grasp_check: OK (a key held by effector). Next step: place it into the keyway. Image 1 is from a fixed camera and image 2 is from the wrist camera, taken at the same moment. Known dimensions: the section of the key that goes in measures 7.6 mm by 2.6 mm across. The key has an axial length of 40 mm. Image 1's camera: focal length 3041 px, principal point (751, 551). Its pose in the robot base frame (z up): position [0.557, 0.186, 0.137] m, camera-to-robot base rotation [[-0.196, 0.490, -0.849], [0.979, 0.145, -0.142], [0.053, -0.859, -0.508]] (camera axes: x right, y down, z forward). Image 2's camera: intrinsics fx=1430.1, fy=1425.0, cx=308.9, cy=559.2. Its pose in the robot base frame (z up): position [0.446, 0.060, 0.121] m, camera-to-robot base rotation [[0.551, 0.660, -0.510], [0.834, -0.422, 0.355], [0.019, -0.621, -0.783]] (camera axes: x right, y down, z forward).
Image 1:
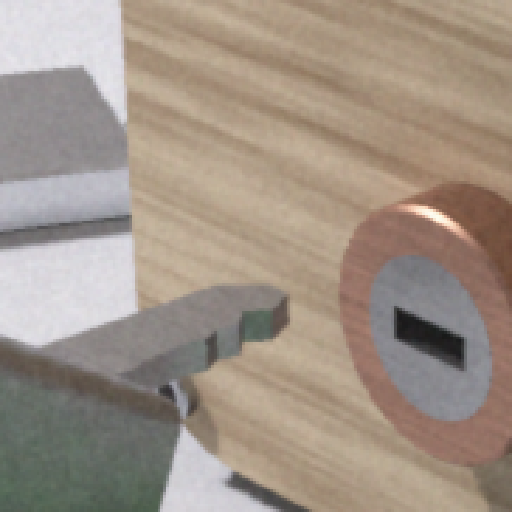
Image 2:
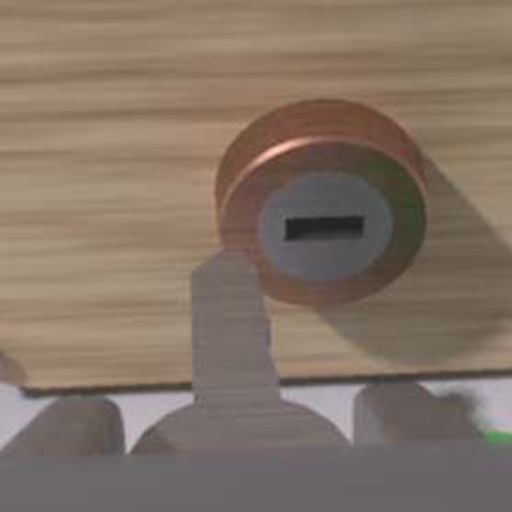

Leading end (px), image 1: (279, 304)
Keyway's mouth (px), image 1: (430, 338)
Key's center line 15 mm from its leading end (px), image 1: (126, 360)
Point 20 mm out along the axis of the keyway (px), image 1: (235, 424)
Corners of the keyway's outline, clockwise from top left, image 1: (394, 305), (466, 338), (466, 372), (394, 339)
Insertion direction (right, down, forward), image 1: [0.64, -0.36, 0.67]
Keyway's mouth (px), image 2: (324, 228)
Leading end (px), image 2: (230, 262)
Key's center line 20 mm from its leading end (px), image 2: (237, 408)
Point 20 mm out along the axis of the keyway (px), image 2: (343, 368)
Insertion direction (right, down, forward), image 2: [-0.08, -0.78, 0.62]
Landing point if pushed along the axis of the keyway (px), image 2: (227, 216)
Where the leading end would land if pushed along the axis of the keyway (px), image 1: (344, 277)
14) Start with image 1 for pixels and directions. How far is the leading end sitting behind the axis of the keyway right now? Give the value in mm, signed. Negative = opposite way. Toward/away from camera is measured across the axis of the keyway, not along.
6.9
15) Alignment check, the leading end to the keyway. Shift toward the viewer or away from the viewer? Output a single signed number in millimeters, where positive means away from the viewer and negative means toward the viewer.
-6.9
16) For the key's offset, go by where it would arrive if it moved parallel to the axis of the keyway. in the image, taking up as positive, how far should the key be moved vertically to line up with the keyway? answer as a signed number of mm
-7.0 mm
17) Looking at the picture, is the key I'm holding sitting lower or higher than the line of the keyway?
higher
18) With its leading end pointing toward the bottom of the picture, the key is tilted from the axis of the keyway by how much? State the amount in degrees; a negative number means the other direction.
2
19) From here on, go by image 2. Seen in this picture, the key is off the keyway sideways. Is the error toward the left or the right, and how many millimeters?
Toward the left, 9.5 mm
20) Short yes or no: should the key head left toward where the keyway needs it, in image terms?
No
